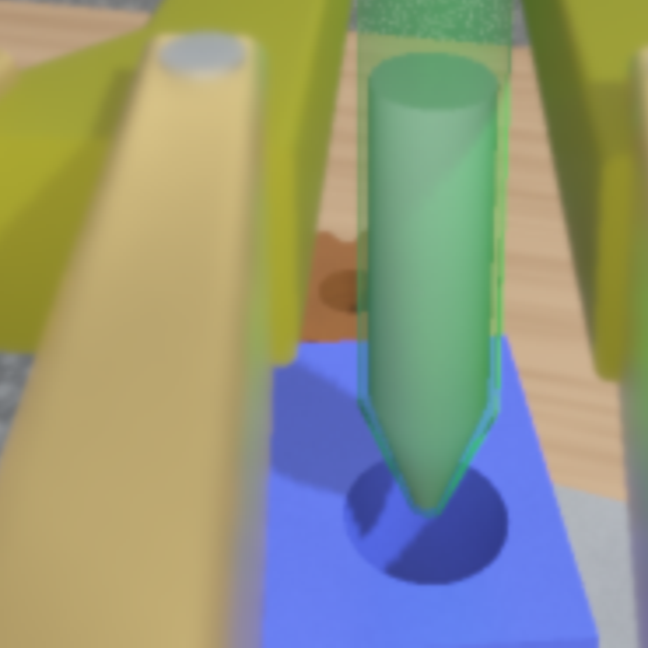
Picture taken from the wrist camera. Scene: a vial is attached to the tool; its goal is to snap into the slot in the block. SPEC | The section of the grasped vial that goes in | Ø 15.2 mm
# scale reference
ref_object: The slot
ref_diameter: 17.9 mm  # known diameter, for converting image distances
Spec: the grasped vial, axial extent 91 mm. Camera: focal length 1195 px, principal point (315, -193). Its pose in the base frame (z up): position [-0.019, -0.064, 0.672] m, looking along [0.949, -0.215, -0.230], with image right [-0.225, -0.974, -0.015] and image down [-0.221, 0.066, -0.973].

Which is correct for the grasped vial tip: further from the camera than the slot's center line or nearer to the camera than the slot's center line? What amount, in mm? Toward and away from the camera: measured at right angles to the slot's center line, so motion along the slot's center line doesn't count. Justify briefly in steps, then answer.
Tip at (425, 503), slot at (425, 514)
Gap along the axis ≈ 0.2 mm
Pushed straight in, it lands at (425, 505)
Its miss has a component of 9.6 px further from the camera
Scale that way ≈ 7.32 px/mm
Offset = 9.6 / 7.32 = 1.3 mm
Final answer: further, 1.3 mm

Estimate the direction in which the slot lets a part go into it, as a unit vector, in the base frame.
[0.00, 0.00, -1.00]

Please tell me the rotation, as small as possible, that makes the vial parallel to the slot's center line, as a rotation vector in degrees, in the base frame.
[0, 0, 0]

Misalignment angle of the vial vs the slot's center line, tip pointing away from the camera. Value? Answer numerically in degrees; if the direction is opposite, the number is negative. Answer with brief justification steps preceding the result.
Tip at (425, 503)
50 mm back along its center line: (433, 84)
If it were straight, that would be at (429, 84)
The difference has a component of 0.1 px nearer to the camera
At about 4.55 px/mm, that's 0.1 / 4.55 = 0.0 mm
Its back end leans asin(0.0 / 50) = 0° that way
Final answer: 0

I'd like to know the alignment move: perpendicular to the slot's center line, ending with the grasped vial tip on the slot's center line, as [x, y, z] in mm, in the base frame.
[-1.2, 0.4, 0.0]

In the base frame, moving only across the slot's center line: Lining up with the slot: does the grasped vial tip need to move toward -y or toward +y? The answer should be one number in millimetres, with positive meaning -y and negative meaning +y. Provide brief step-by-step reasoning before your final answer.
Move to the right ≈ 0.0 mm, along [-0.32, -0.95, 0.00]
Move further from the camera ≈ -1.3 mm, along [0.95, -0.32, 0.00]
y: 0.0 × -0.95 + -1.3 × -0.32 = 0.4 mm
Final answer: -0.4

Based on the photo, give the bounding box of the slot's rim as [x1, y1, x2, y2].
[343, 452, 508, 585]

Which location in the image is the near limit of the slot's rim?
(425, 585)

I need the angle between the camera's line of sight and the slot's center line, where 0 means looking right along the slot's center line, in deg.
46°

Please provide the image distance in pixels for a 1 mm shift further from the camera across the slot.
7.4

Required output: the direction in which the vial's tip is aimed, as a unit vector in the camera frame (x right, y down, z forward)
[0.01, 0.97, 0.23]
